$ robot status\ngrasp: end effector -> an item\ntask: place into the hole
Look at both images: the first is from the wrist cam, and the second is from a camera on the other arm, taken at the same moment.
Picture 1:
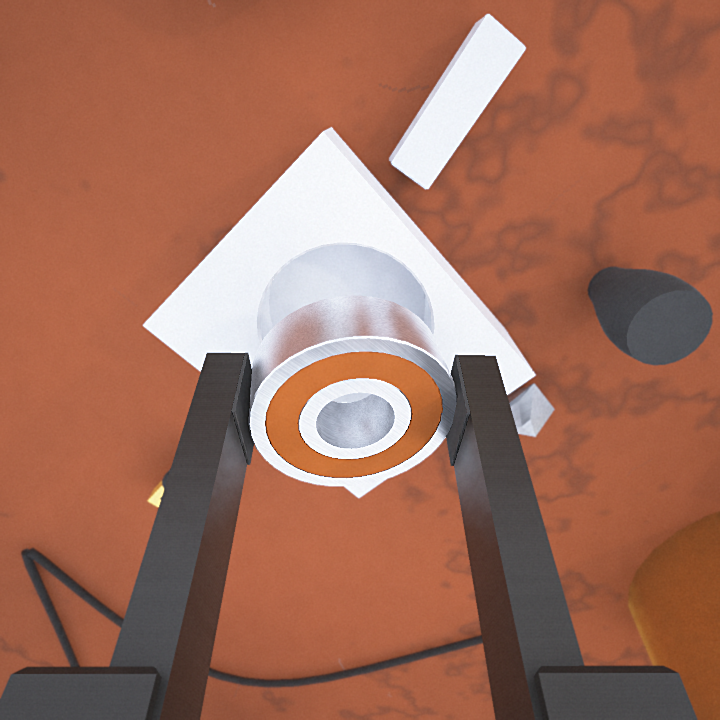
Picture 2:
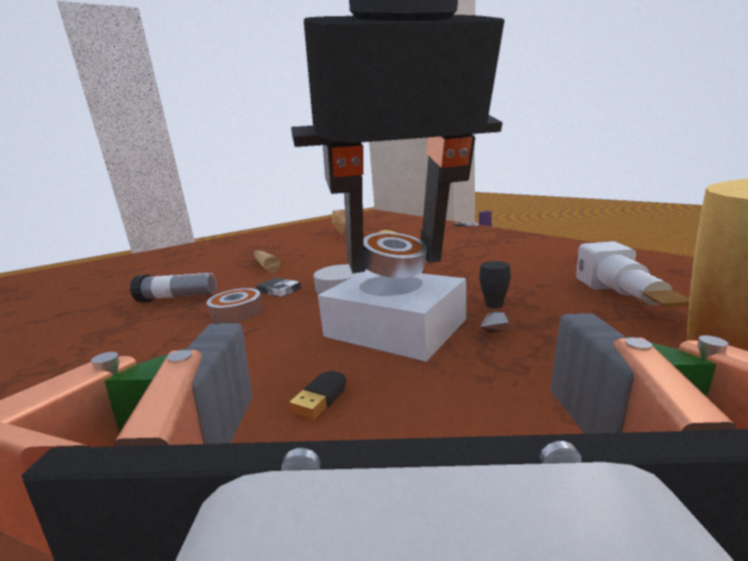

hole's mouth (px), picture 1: (345, 330)
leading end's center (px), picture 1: (347, 376)
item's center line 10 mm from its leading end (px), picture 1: (352, 406)
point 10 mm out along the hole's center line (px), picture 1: (344, 347)
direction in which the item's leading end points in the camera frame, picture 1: [-0.13, -0.62, 0.77]
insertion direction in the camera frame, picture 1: [0.00, -0.47, 0.88]
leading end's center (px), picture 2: (392, 263)
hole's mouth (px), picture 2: (390, 284)
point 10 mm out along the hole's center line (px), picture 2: (389, 271)
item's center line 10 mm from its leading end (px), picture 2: (393, 250)
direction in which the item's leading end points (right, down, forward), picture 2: [-0.09, 0.88, 0.47]
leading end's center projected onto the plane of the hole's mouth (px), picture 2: (393, 285)
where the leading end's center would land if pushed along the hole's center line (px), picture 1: (349, 345)
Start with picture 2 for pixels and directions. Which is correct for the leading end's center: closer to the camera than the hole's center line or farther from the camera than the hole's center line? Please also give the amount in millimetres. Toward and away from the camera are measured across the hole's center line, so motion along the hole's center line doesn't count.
4 mm closer
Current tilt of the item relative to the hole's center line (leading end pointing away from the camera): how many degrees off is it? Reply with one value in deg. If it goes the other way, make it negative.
8.5
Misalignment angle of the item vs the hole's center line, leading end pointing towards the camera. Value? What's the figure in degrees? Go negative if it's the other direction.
-8.5
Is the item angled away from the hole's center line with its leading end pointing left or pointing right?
left
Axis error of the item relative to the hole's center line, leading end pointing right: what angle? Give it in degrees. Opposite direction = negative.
-10.3
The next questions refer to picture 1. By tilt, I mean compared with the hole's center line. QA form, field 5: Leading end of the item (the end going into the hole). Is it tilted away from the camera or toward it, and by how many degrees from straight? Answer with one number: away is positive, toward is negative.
-10.3°
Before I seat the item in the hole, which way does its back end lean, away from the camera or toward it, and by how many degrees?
Away from the camera, by 10.3 degrees.
